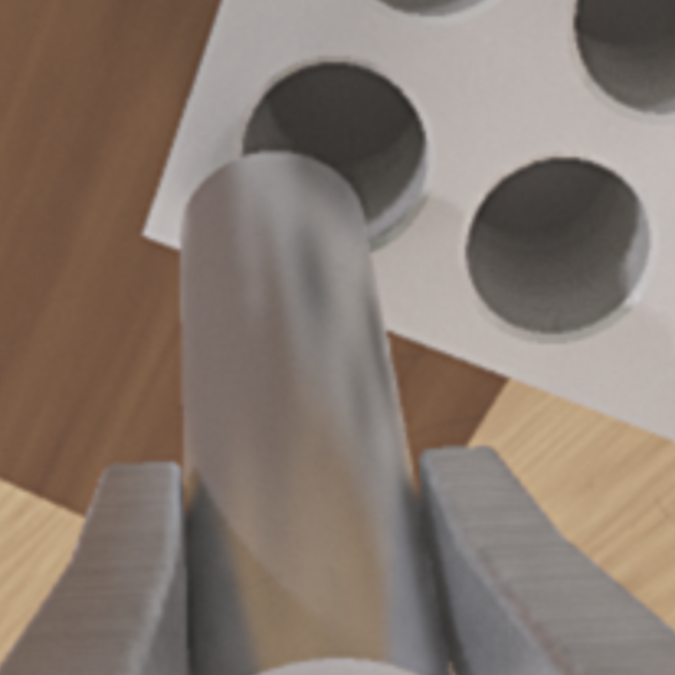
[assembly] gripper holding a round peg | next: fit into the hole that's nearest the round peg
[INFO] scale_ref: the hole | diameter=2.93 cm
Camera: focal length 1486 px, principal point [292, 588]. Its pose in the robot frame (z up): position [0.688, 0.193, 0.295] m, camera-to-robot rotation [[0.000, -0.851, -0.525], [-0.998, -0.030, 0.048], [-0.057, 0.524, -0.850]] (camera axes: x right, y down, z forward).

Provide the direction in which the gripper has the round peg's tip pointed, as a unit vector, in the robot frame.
[0.22, 0.12, -0.97]
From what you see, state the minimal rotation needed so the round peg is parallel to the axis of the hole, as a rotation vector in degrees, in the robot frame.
[-7, 13, 0]
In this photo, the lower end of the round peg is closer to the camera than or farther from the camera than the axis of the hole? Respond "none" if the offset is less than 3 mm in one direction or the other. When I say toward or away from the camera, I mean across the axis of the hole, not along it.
farther
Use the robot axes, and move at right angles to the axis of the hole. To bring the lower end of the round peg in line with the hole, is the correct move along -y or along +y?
-y
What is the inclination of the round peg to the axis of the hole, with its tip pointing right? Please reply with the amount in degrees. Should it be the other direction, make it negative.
-9
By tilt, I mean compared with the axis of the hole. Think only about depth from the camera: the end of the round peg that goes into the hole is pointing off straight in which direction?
Toward the camera
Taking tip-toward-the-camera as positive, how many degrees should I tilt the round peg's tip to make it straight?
-12 degrees
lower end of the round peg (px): [272, 237]
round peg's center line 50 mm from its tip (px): [294, 439]
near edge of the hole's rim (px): [351, 65]
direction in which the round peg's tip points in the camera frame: [-0.07, -0.70, 0.71]
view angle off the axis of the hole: 16°
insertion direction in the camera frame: [0.06, -0.52, 0.85]
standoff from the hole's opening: 7.8 mm
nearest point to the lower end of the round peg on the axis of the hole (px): [332, 175]
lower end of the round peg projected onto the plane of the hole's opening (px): [276, 221]
